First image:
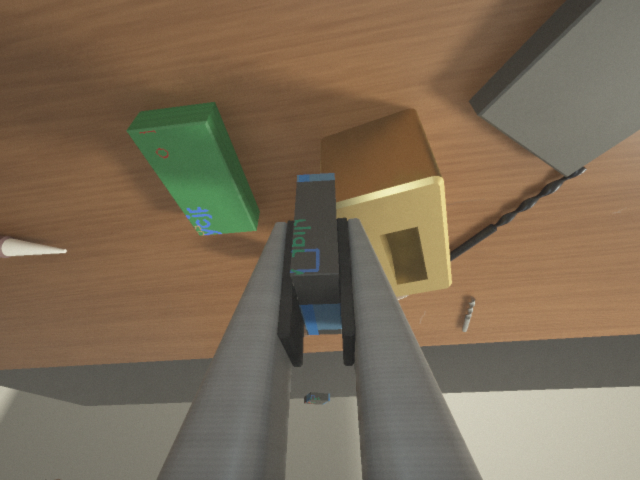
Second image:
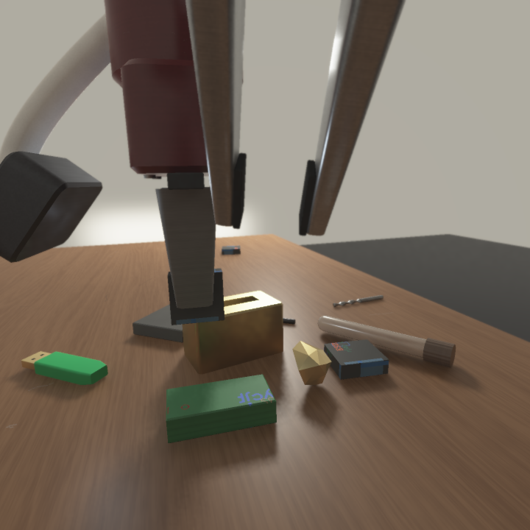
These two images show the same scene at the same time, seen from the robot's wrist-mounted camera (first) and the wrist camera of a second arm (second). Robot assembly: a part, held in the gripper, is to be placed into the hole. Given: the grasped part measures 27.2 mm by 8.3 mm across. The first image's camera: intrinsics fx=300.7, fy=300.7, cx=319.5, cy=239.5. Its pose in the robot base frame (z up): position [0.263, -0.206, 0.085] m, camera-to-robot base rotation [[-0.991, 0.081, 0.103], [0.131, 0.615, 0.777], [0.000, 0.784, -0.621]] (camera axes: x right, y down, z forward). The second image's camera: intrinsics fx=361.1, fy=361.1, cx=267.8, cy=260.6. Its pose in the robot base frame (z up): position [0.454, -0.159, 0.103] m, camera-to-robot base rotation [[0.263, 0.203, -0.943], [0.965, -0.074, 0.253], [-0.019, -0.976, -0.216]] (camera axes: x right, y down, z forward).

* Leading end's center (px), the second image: (198, 320)

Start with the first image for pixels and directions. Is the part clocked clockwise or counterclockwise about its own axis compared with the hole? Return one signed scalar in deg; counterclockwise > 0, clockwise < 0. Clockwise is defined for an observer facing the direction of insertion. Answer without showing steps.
-17

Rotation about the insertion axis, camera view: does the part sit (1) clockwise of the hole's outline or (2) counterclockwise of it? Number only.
1
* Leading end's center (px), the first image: (320, 215)

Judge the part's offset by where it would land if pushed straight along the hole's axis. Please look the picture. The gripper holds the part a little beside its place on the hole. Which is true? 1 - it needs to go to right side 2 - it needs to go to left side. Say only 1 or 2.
1

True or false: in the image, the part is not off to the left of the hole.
False
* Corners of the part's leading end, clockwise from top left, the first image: (297, 174), (334, 172), (337, 246), (309, 247)
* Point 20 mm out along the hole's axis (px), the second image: (233, 269)

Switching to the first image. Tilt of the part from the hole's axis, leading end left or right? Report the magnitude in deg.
0°
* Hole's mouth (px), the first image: (406, 259)
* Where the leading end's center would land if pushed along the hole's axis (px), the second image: (198, 320)
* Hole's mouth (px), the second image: (234, 301)
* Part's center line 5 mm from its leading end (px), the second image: (197, 311)
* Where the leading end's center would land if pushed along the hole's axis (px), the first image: (320, 214)
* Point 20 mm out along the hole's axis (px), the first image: (419, 320)
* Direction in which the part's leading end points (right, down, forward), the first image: [0.00, -0.78, 0.62]

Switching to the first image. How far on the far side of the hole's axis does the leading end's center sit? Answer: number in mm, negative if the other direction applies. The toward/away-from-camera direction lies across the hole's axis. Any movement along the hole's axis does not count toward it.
-25.1
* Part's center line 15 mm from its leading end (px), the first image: (320, 263)
